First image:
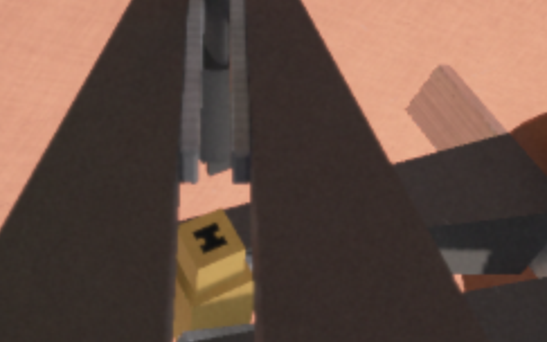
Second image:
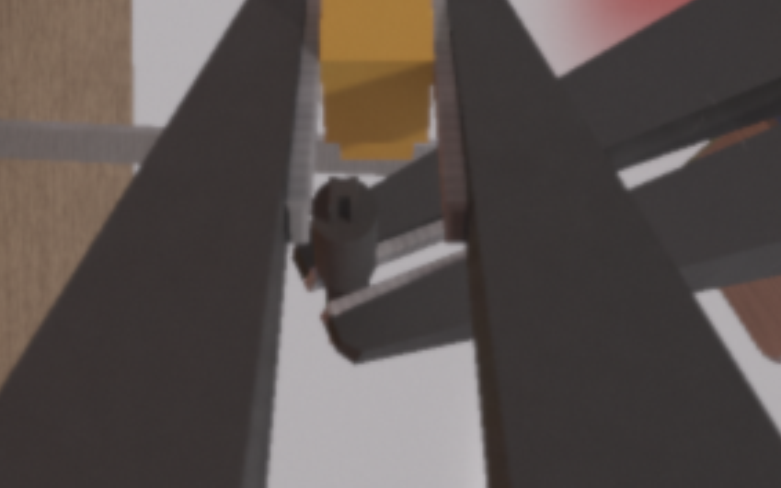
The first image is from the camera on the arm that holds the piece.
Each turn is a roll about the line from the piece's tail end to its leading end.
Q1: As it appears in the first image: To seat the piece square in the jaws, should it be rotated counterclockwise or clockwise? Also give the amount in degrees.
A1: clockwise, 25°
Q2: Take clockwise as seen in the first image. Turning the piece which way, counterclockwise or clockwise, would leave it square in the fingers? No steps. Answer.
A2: clockwise
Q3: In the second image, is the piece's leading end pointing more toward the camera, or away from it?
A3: toward
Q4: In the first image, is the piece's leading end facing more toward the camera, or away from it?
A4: away
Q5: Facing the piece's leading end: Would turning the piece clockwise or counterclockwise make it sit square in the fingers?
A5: counterclockwise
